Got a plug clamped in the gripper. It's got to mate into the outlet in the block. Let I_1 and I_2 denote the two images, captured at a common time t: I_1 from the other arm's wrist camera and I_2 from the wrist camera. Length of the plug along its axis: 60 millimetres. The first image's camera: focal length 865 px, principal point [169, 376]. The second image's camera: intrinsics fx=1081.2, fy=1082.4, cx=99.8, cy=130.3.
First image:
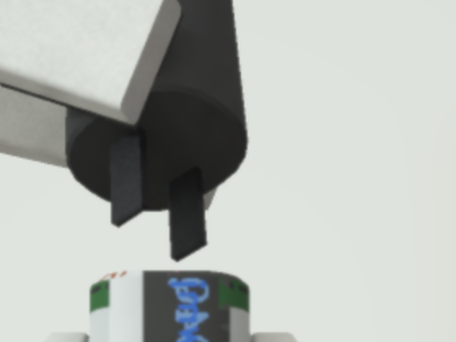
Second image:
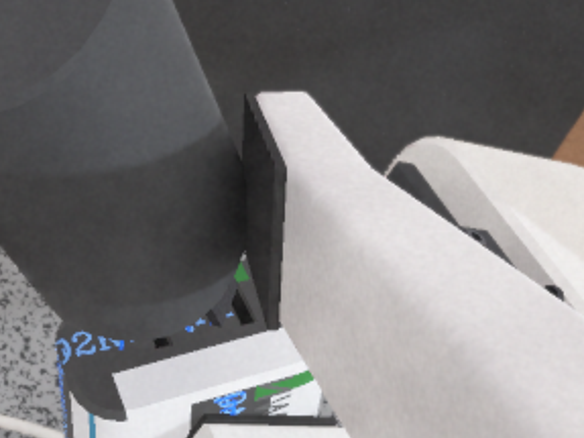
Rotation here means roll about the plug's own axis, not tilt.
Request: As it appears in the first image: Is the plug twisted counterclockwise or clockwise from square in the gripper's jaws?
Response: counterclockwise
